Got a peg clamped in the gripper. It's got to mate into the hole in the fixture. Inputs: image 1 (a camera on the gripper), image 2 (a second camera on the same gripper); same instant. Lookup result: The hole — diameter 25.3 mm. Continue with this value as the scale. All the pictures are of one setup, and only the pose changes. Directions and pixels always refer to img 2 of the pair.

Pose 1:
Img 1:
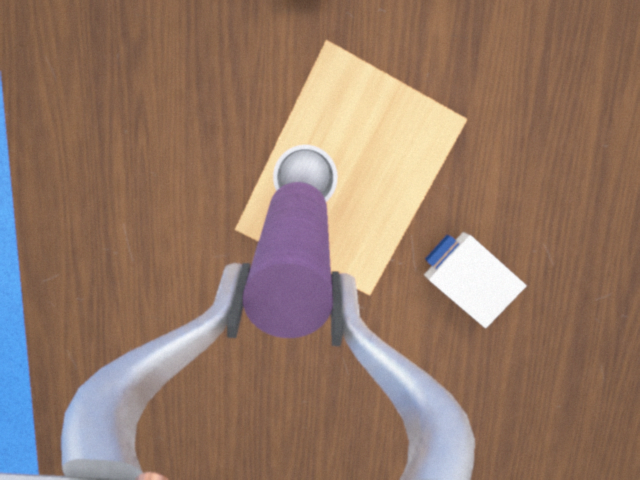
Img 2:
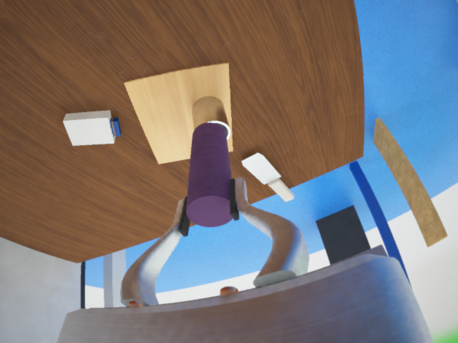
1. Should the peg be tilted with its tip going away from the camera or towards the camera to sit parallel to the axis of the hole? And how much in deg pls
14° towards
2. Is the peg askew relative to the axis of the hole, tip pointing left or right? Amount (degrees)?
5° right
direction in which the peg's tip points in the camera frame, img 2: [-0.07, -0.66, 0.75]

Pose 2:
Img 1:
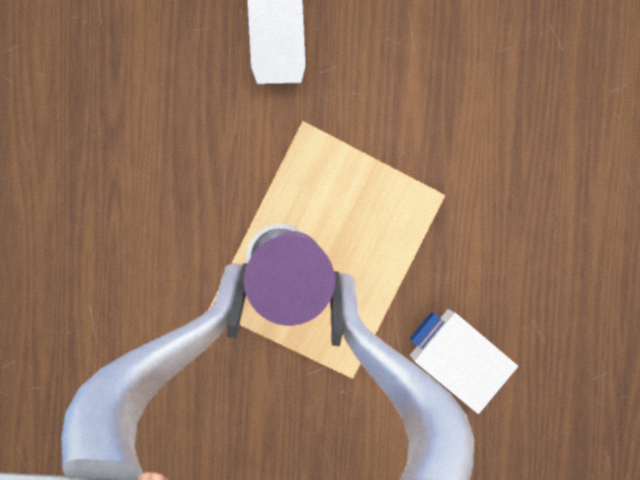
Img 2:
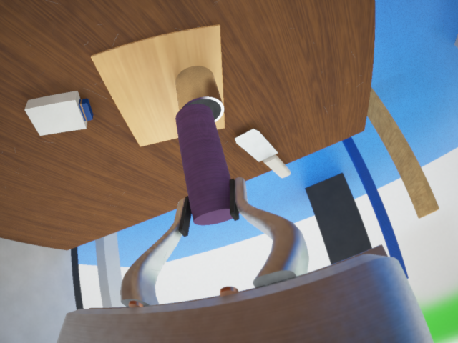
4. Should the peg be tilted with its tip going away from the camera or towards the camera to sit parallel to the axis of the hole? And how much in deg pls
0°
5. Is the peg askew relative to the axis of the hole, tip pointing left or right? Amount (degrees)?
1° left
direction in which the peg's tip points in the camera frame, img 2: [-0.24, -0.87, 0.44]

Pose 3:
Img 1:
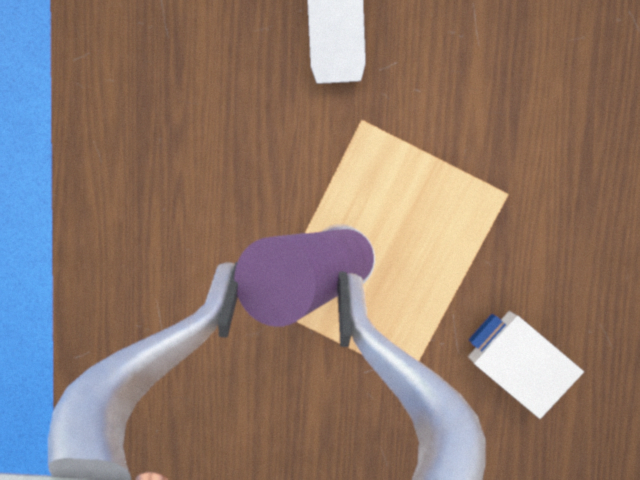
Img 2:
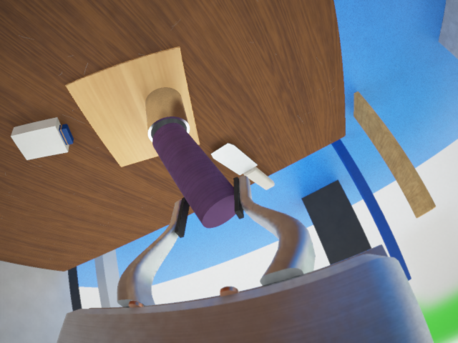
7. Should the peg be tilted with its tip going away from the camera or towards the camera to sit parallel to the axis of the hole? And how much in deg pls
10° towards
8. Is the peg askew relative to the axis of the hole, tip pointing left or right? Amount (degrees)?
16° left
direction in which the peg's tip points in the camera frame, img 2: [-0.55, -0.63, 0.55]

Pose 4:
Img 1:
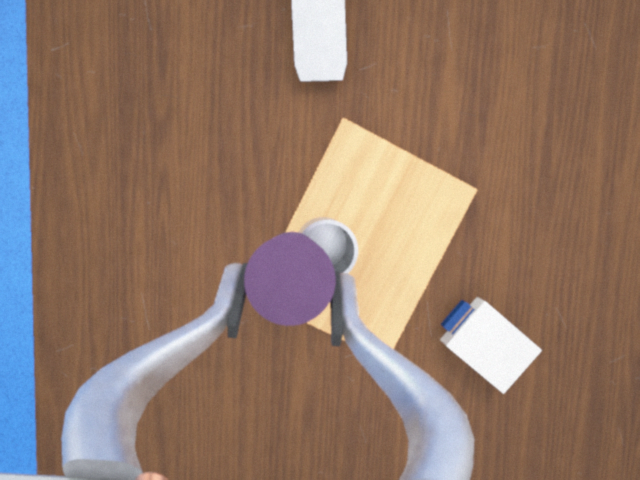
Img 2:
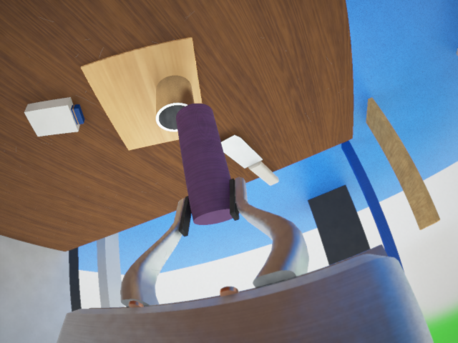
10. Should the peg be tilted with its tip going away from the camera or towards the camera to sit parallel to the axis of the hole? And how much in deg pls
3° away
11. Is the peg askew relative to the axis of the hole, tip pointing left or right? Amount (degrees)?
2° left
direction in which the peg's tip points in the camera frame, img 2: [-0.23, -0.87, 0.43]

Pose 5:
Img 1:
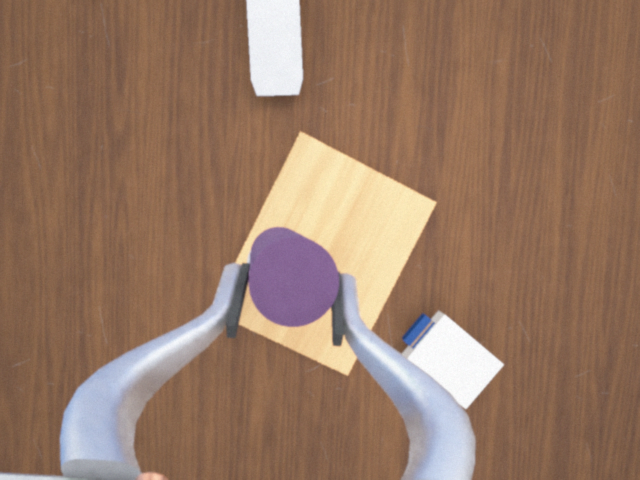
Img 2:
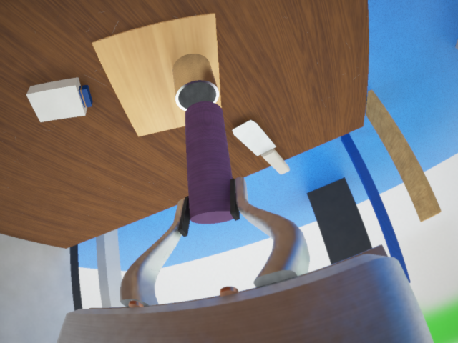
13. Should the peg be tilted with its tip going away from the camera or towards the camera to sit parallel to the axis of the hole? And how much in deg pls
2° away
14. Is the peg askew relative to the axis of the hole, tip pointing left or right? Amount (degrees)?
6° right
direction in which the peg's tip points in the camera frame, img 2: [-0.12, -0.89, 0.43]

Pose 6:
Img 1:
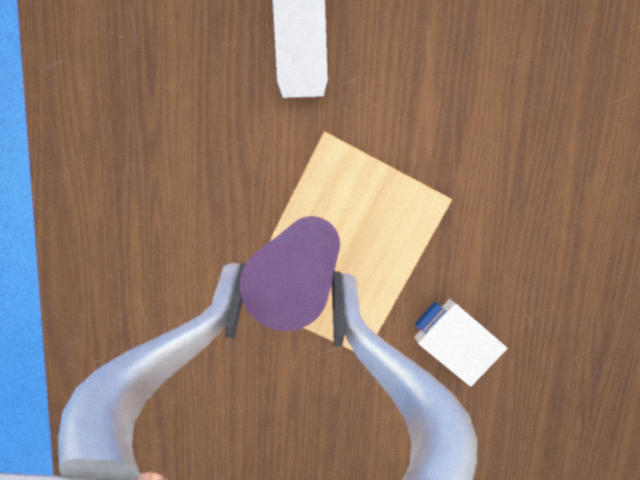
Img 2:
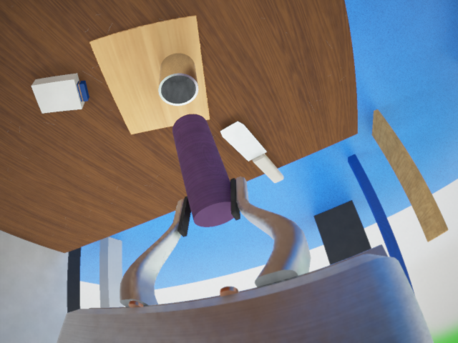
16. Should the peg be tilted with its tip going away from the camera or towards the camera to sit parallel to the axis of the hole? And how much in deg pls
4° towards
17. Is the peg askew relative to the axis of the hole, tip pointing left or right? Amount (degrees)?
7° left
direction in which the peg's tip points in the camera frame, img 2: [-0.30, -0.76, 0.58]
